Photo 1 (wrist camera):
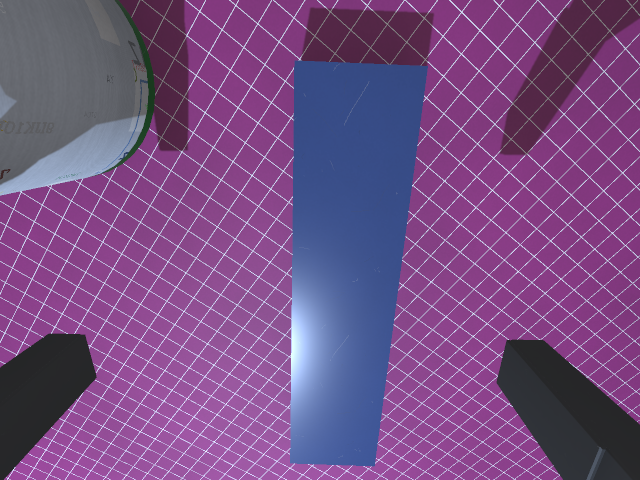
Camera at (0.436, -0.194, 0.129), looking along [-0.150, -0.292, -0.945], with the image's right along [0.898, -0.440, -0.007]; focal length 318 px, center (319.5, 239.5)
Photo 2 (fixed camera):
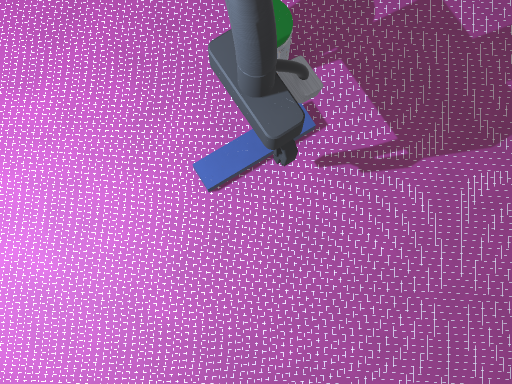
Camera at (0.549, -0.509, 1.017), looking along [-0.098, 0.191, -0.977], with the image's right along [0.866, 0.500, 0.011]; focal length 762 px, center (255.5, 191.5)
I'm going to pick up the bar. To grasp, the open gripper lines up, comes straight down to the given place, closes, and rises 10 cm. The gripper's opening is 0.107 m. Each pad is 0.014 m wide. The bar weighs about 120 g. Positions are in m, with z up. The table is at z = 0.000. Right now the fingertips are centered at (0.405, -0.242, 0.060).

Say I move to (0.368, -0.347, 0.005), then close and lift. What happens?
The fingers miss it, and close on air.
